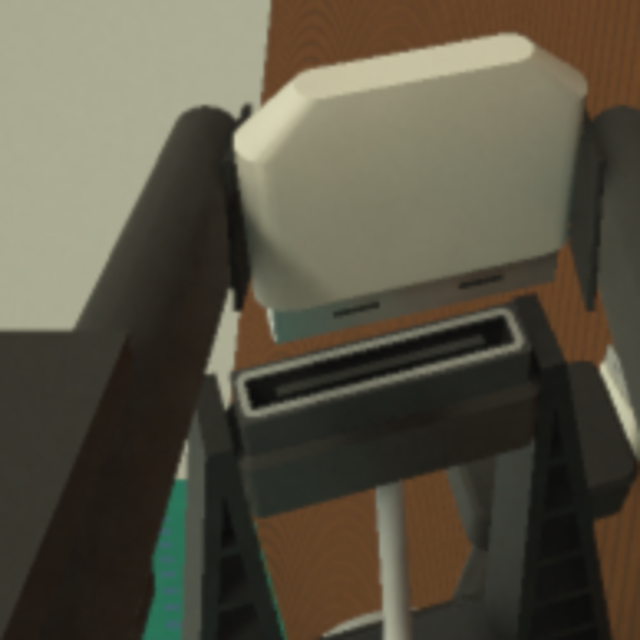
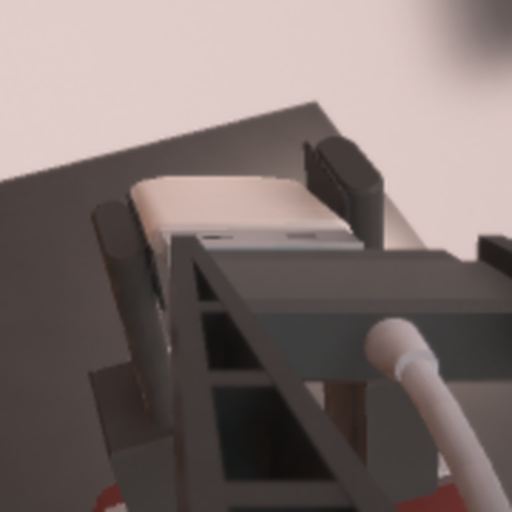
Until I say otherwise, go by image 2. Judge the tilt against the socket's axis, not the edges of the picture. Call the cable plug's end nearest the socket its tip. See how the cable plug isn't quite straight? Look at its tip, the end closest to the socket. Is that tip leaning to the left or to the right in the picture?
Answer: Right

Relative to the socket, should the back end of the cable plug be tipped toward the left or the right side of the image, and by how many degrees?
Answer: Toward the right side, 2 degrees

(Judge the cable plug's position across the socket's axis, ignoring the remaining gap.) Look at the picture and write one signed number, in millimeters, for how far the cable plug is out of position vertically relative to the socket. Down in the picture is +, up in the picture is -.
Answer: +2.2 mm

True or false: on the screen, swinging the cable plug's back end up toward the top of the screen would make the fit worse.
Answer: True

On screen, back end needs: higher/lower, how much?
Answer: Lower, 5°

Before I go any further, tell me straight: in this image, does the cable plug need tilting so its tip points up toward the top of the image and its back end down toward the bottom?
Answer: Yes

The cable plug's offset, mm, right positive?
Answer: -3.9 mm
